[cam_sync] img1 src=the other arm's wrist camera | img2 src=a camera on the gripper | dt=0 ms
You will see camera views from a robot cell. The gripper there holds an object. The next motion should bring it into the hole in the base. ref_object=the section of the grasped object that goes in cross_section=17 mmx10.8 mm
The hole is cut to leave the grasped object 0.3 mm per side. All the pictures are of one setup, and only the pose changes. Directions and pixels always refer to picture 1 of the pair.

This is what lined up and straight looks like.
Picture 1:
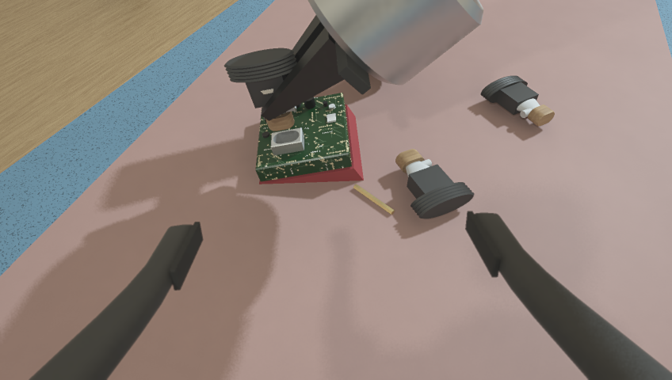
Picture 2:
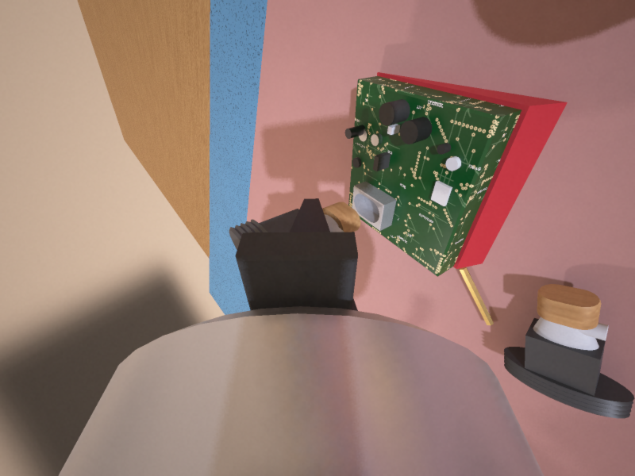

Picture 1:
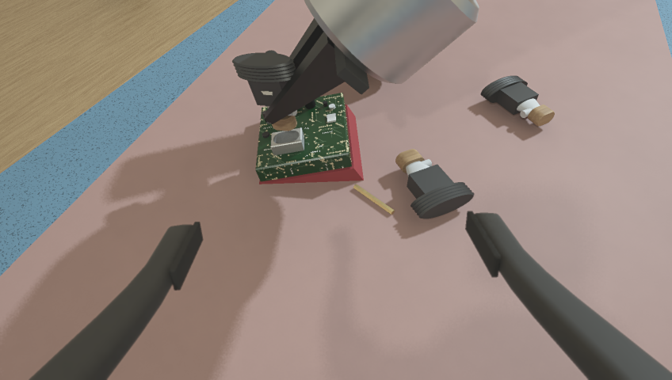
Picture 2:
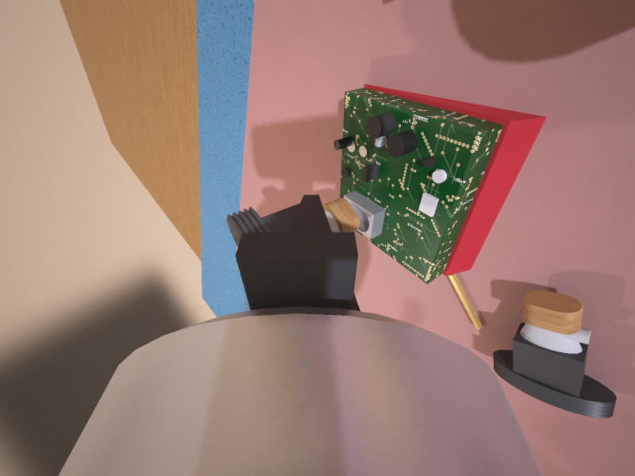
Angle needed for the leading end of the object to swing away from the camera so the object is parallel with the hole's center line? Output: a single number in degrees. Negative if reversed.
1
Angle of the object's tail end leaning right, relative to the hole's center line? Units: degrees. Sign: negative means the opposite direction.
-1
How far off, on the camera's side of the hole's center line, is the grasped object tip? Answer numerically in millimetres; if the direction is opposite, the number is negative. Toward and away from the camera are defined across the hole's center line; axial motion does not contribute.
-4.6
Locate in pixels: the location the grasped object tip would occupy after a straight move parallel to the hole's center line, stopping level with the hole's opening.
(287, 131)

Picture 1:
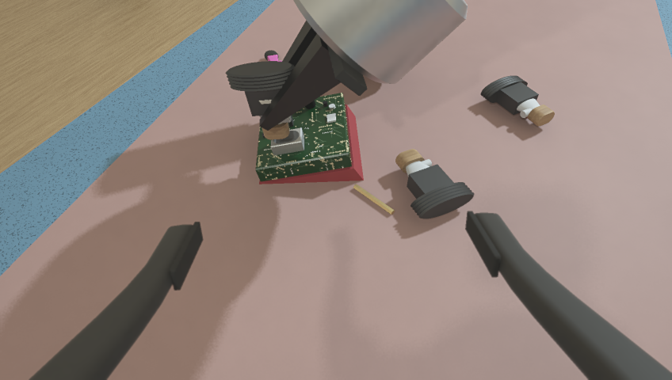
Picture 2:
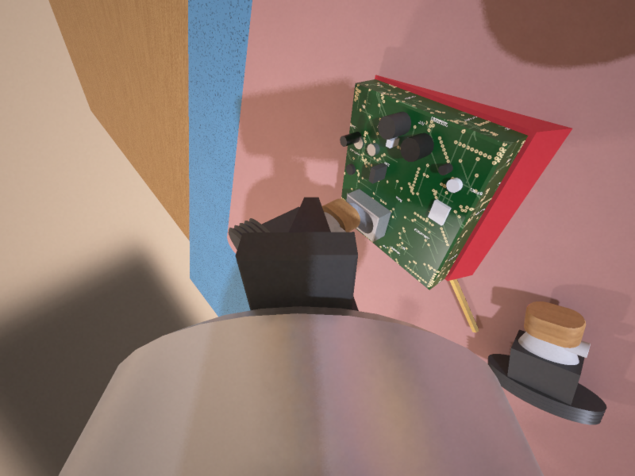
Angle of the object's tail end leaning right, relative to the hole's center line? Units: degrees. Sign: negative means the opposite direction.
4
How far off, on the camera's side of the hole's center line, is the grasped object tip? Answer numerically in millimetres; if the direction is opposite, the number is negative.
-2.2
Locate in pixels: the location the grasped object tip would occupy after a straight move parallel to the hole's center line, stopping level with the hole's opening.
(278, 137)

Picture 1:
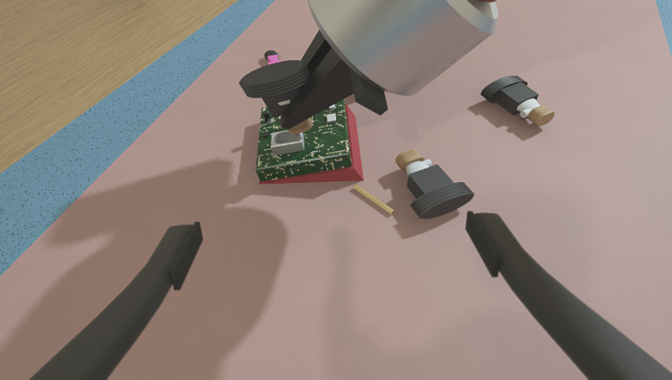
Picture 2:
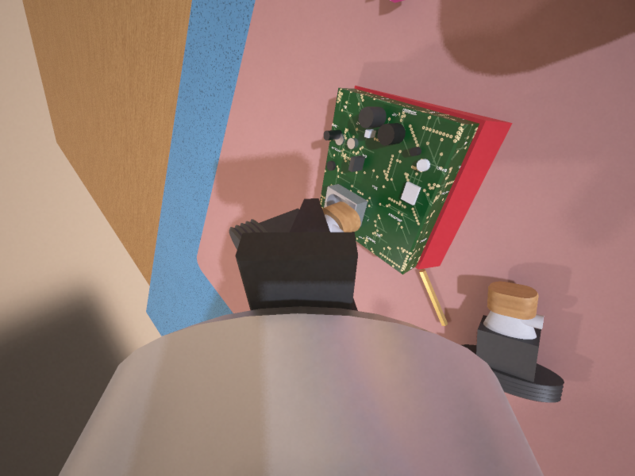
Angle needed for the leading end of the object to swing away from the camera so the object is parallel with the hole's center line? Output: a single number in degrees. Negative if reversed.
-9
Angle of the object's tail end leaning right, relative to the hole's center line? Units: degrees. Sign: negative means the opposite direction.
-8
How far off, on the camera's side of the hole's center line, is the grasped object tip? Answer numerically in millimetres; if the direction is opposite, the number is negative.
-0.3
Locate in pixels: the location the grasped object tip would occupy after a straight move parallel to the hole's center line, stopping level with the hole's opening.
(302, 131)

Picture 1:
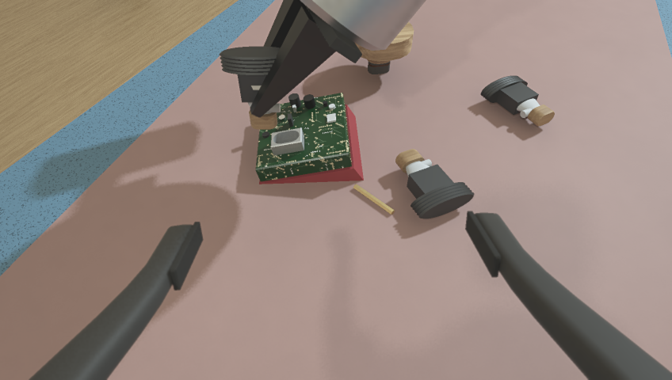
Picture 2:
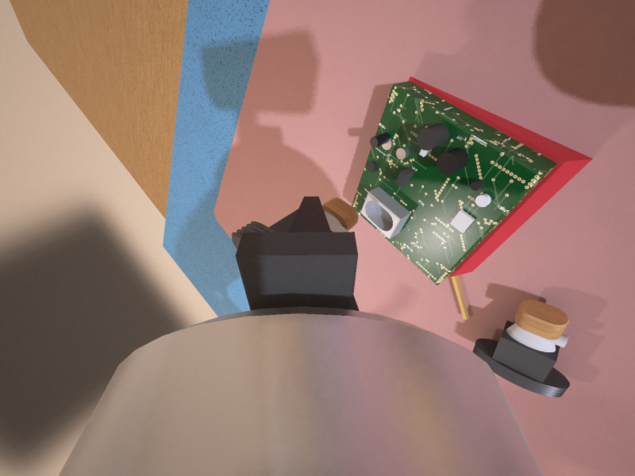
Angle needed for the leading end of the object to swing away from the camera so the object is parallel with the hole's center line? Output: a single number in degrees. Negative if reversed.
1
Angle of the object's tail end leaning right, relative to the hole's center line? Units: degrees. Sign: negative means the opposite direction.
12
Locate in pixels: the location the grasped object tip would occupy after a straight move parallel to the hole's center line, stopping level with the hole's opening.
(270, 139)
